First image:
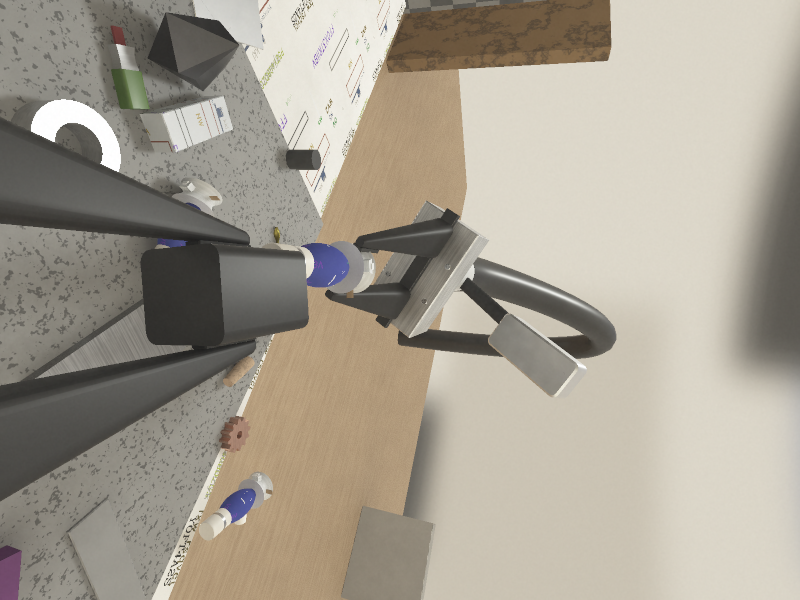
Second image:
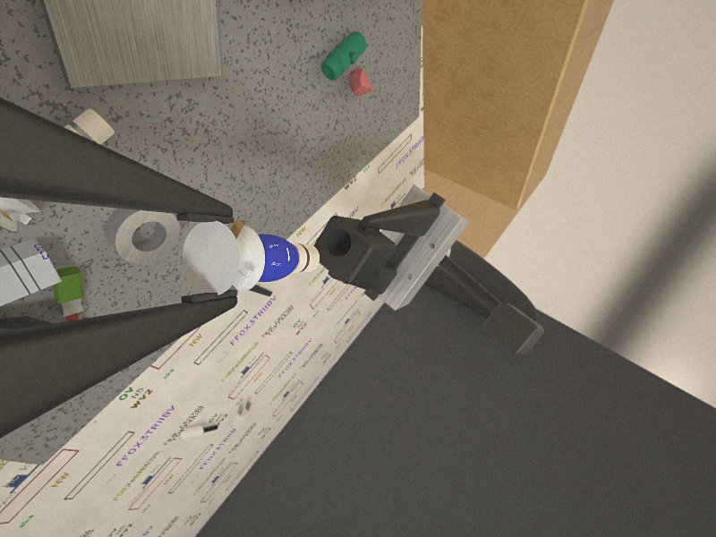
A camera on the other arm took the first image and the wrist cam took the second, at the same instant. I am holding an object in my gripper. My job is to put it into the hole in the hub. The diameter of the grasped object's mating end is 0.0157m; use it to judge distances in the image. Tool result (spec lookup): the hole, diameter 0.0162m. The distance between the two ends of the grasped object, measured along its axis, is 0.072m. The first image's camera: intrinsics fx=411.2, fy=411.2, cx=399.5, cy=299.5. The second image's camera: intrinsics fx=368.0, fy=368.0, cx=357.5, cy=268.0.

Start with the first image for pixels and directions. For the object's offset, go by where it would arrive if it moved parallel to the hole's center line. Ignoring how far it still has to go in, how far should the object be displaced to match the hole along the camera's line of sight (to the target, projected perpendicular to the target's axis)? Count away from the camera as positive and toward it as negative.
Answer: -7.0 mm
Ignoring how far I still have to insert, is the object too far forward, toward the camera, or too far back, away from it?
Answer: It's too far back.
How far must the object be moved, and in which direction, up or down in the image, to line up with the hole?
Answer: 15.1 mm down
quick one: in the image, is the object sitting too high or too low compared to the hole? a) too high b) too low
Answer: a
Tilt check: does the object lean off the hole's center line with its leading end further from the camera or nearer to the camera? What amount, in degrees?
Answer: 0°
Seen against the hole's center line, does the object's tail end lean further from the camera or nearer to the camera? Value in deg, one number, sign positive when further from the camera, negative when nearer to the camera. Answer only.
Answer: 0
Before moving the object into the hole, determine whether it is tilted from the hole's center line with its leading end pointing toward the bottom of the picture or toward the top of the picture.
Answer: up
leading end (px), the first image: (270, 261)
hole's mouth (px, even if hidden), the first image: (269, 298)
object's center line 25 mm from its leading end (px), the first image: (305, 264)
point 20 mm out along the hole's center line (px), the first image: (300, 295)
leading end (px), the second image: (307, 258)
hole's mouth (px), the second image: (338, 242)
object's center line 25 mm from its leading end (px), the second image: (282, 258)
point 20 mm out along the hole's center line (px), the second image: (320, 242)
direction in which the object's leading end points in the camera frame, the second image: [0.39, -0.03, 0.92]
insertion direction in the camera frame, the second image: [0.40, -0.05, 0.91]
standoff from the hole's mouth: 9.7 mm
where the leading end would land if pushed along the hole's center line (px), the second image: (316, 257)
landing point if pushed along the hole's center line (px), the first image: (254, 260)
